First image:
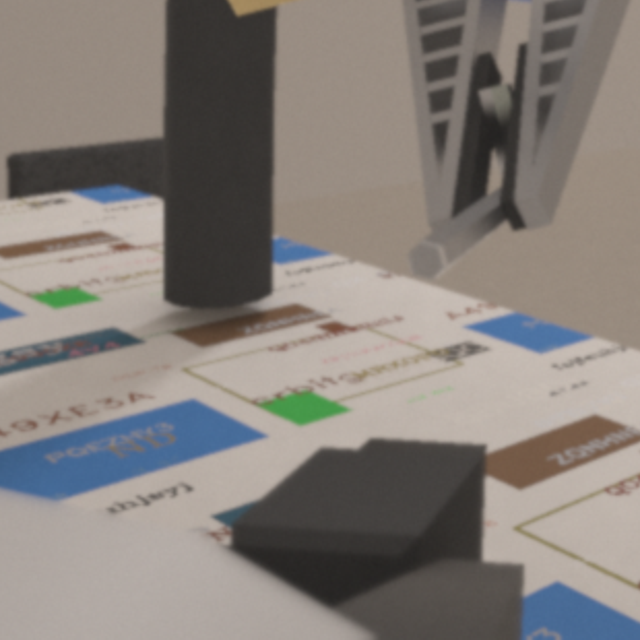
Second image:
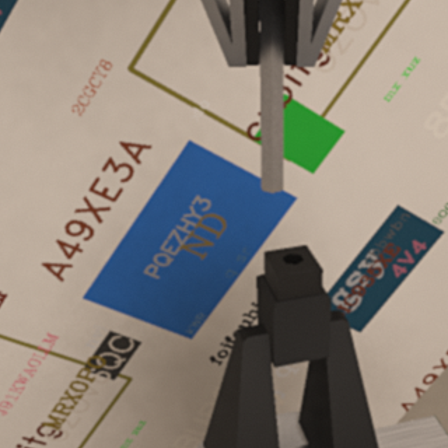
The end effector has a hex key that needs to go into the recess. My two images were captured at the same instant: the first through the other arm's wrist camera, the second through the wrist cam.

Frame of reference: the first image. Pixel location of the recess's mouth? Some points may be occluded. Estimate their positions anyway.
(427, 501)
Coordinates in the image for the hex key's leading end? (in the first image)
(426, 261)
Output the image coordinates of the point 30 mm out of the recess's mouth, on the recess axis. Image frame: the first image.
(514, 396)
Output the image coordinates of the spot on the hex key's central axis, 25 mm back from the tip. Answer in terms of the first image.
(489, 214)
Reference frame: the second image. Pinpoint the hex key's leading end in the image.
(272, 188)
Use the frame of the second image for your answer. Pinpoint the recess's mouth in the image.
(292, 259)
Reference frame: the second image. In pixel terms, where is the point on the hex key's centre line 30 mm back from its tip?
(271, 23)
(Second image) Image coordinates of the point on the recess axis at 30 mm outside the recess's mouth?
(293, 129)
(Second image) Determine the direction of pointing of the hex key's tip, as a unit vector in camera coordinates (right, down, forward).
[0.00, 0.86, 0.51]
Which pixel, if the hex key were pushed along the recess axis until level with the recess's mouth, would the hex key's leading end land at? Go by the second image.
(273, 304)
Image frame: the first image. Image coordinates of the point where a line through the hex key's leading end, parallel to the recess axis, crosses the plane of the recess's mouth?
(332, 319)
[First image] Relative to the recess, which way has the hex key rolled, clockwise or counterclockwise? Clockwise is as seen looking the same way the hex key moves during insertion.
Clockwise
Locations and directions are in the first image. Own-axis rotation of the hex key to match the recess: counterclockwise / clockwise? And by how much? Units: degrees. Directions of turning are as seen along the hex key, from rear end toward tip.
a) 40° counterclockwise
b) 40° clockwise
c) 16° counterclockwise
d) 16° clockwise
c
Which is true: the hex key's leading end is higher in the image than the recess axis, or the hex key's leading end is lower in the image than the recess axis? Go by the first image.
Higher
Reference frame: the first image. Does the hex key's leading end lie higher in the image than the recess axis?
Yes
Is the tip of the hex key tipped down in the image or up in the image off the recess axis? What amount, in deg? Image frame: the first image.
Down, 2°
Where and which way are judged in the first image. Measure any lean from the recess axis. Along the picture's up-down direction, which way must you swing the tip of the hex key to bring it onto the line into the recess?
Upward
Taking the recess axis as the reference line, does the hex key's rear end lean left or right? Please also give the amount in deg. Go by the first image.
0°
